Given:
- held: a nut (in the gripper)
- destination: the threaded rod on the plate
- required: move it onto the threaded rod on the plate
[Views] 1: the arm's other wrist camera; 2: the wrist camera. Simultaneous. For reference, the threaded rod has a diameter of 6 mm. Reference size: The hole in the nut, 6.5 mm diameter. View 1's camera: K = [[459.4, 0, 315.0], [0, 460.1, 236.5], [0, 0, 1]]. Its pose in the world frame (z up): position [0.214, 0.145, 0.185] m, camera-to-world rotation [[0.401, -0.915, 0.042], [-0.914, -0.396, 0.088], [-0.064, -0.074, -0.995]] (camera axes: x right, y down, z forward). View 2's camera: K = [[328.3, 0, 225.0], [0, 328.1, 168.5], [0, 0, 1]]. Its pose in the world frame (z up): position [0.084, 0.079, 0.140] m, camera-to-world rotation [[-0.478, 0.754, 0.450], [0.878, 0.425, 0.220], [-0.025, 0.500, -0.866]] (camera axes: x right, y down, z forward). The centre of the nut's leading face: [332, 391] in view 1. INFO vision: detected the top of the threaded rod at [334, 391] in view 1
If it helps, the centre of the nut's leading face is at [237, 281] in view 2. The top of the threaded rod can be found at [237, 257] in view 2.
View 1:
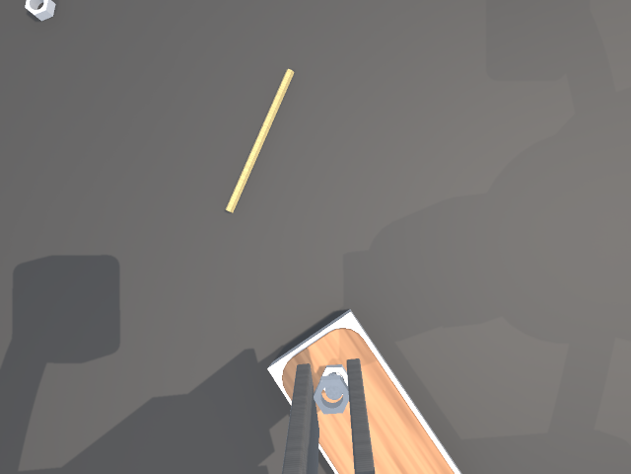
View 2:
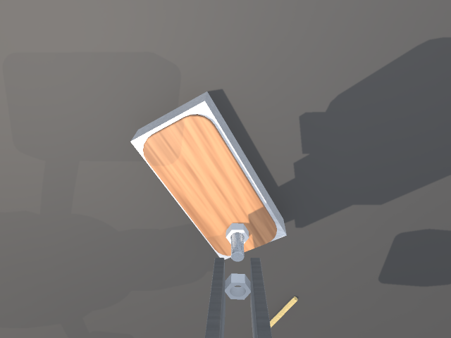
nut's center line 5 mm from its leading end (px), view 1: [332, 396]
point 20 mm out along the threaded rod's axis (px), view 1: [332, 409]
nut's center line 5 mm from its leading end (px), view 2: [237, 291]
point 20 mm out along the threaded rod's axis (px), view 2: [237, 294]
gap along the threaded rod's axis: 1.13 cm
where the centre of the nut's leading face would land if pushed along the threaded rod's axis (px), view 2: [237, 261]
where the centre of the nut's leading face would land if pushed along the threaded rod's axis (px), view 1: [333, 382]

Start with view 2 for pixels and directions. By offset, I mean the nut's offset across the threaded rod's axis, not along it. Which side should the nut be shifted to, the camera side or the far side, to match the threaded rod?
The camera side, 2.7 mm.
